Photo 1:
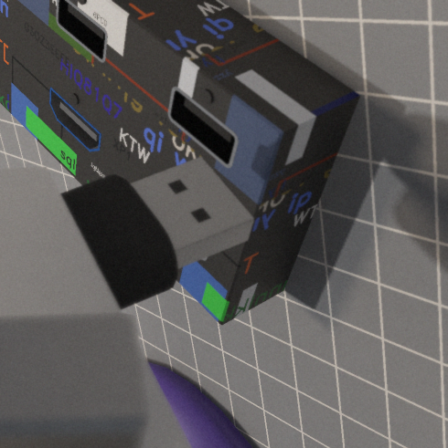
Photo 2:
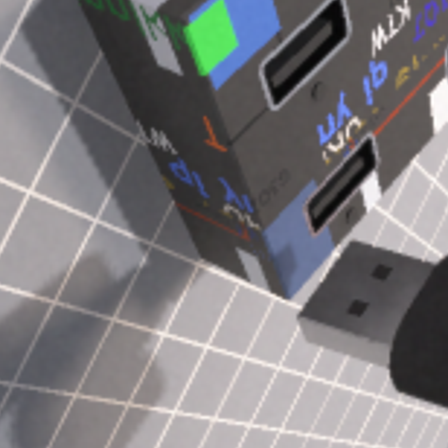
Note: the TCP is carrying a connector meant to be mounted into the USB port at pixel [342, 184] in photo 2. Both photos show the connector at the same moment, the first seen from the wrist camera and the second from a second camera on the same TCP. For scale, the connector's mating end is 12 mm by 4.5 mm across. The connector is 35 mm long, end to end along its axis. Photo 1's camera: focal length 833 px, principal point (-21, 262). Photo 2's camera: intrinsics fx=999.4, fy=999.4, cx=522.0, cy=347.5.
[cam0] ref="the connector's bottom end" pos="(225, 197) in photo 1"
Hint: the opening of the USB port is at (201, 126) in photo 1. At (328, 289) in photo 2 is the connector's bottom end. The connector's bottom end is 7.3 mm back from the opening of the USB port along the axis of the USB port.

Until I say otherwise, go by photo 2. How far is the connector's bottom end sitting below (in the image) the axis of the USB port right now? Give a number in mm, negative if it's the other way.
11.4

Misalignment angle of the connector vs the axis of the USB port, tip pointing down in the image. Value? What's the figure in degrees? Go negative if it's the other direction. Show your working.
Tip at (328, 289)
10 mm back along its center line: (408, 314)
If it were straight, that would be at (403, 326)
The difference has a component of 12.8 px up in the image
At about 9.4 px/mm, that's 12.8 / 9.4 = 1.4 mm
Its back end leans asin(1.4 / 10) = 8° that way, so its tip points down in the image
Answer: 8

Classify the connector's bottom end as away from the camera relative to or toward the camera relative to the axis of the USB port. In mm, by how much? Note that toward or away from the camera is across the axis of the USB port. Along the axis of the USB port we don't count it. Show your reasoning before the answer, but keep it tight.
Photo 2: tip at (328, 289), USB port at (342, 184)
Photo 1: tip at (225, 197), USB port at (201, 126)
Let g be the gap along the axis, d the offset away from photo 2's camera, and s the offset downward in photo 2
s ≈ 11.4 mm
In photo 2 it looks 3.0 mm out along the axis: 0.86 g + 0.51 d - 0.03 s = 3.0
In photo 1 it looks 9.5 mm across the axis (down is positive): -0.94 d + 0.35 s = 9.5
Solving: g = 7.4 mm, d = -5.9 mm
Answer: Toward, 5.9 mm

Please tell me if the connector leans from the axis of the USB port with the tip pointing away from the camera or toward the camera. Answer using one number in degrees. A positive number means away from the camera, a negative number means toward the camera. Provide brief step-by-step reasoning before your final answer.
Tip at (328, 289)
10 mm back along its center line: (408, 314)
If it were straight, that would be at (403, 326)
The difference has a component of 0.8 px away from the camera
At about 3.91 px/mm, that's 0.8 / 3.91 = 0.2 mm
Its back end leans asin(0.2 / 10) = 1° that way, so its tip points toward the camera
Answer: -1

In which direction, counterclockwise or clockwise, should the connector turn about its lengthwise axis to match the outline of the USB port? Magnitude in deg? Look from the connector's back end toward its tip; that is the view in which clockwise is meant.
Counterclockwise, 2°

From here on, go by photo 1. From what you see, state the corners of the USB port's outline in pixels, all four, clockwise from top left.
(175, 88), (236, 137), (228, 165), (170, 116)

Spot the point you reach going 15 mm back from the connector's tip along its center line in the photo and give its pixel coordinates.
(122, 237)

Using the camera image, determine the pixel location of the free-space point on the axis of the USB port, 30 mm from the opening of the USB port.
(21, 208)

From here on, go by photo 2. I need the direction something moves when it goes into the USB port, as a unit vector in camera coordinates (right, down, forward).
[-0.86, -0.41, 0.30]

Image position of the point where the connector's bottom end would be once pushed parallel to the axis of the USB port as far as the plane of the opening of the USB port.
(275, 263)

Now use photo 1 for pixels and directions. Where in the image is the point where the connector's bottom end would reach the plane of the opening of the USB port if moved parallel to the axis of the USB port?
(267, 176)
